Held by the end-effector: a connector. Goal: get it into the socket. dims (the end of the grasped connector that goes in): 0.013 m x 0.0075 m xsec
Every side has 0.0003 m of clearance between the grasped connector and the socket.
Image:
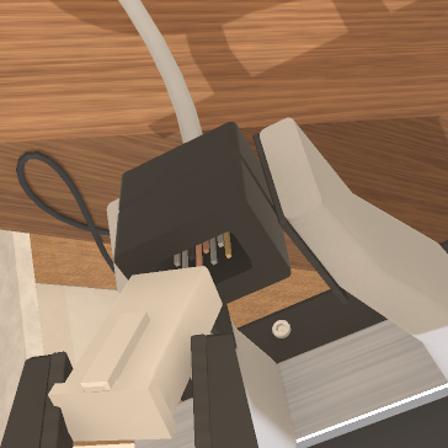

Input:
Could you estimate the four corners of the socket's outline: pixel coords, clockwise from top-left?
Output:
(150, 266), (230, 230), (255, 267), (177, 301)

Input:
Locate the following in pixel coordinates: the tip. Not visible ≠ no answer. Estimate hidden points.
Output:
(176, 289)

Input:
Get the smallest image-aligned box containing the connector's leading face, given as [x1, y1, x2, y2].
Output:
[129, 264, 224, 313]

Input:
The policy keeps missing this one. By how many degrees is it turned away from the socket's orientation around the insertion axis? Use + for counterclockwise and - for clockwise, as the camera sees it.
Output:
-7°

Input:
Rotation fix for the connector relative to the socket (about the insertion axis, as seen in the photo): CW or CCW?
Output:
CCW

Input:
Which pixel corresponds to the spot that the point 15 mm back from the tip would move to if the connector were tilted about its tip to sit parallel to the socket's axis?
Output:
(177, 364)

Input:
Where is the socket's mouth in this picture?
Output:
(203, 266)

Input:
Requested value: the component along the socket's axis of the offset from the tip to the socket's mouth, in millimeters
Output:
2.4

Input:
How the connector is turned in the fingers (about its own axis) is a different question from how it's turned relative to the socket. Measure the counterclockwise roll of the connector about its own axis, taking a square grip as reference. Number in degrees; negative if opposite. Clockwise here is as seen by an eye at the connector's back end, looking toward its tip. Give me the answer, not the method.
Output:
12

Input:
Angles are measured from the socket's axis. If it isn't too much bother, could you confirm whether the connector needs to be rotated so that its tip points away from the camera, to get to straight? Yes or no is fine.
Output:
No

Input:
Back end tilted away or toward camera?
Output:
toward

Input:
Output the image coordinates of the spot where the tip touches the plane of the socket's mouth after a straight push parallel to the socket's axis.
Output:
(176, 279)

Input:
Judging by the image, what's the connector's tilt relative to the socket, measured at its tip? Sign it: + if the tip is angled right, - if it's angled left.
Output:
19°

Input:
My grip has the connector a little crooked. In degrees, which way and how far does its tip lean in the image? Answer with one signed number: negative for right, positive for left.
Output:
-19°

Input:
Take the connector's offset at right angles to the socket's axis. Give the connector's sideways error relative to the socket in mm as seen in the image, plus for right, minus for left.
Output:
-4.1 mm

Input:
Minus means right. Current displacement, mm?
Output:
4.1 mm

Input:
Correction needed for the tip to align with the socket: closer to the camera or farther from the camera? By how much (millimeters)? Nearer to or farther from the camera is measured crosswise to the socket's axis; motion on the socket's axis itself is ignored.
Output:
2.3 mm closer

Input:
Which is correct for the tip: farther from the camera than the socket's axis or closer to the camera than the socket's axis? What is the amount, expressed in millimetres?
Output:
2.3 mm farther
